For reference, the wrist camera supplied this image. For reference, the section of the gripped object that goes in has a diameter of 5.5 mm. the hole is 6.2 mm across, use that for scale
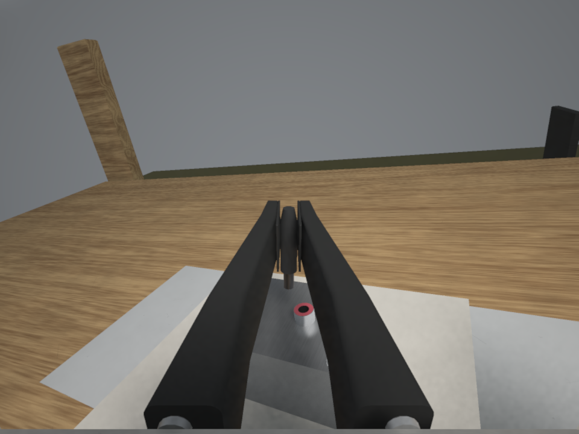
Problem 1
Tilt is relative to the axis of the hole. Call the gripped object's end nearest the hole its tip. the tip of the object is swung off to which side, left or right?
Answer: left

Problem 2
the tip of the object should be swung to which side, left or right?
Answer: right

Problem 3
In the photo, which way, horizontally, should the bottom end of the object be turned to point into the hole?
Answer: Right

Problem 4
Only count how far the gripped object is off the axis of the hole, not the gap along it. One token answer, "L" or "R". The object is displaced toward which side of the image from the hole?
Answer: L

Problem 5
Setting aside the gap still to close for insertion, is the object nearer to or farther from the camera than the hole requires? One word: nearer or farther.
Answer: nearer
